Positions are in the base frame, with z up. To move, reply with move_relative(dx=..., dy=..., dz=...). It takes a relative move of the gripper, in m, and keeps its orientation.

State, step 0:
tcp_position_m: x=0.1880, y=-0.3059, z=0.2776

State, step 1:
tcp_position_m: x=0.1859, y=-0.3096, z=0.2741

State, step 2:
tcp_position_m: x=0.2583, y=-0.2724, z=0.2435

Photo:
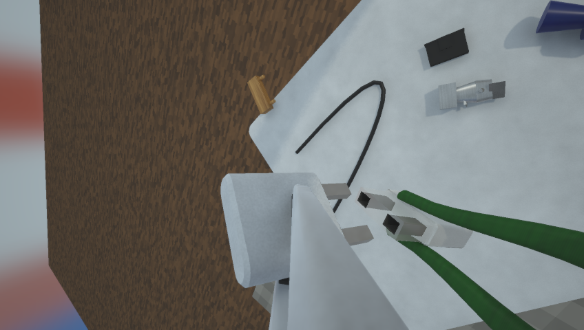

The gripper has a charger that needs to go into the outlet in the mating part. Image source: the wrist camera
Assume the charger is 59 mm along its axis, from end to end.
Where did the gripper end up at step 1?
x=0.1859, y=-0.3096, z=0.2741
